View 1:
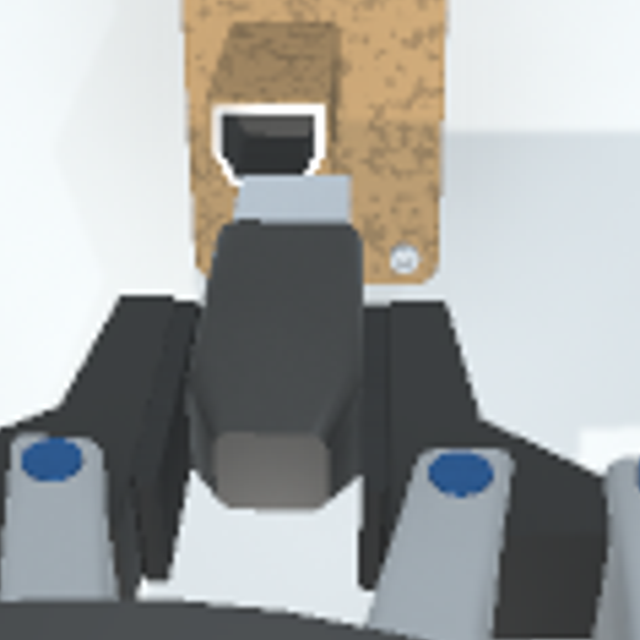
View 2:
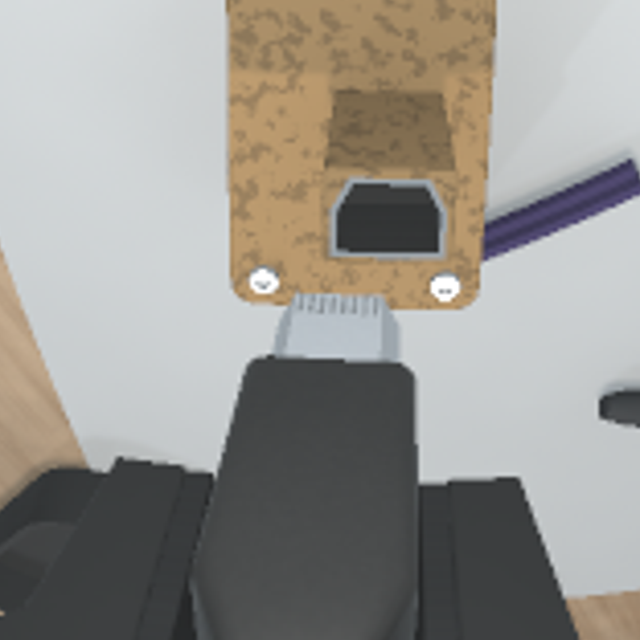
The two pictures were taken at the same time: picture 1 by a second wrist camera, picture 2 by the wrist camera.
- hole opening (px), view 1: (268, 146)
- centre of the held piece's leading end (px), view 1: (296, 210)
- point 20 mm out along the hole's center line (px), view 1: (255, 221)
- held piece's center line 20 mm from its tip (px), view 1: (287, 305)
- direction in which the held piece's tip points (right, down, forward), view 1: [0.02, -0.34, 0.94]
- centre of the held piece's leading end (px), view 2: (339, 329)
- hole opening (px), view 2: (388, 219)
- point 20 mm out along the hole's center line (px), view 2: (388, 304)
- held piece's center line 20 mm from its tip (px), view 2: (324, 452)
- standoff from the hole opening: 22 mm
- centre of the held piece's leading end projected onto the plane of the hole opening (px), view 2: (347, 234)
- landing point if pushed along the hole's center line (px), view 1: (306, 130)
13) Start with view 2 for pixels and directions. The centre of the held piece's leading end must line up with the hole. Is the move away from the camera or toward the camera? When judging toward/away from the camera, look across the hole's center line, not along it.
toward
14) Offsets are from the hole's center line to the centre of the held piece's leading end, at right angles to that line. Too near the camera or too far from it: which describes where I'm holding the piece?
Too far from it.
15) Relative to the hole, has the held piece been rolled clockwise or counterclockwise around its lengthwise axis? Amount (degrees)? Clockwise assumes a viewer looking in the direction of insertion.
0 degrees
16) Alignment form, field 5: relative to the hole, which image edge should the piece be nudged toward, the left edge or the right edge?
Right edge
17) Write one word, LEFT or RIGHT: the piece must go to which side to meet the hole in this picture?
RIGHT
